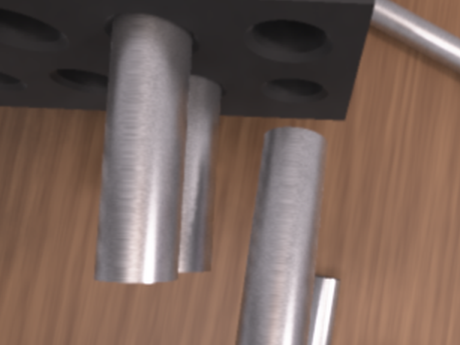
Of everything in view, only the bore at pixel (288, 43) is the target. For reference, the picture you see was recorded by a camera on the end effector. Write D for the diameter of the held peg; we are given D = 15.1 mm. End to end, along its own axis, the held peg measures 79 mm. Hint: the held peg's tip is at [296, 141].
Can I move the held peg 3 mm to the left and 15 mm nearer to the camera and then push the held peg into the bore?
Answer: No. Tilt the held peg's tail end 4° to the right and 9° further from the camera, pivoting on its tip. Then make that move, and slide it straight in.
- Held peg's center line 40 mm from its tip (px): [275, 313]
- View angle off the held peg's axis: 67°
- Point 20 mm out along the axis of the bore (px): [284, 139]
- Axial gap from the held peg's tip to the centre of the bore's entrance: 17 mm
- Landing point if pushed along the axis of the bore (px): [299, 72]
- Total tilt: 10°
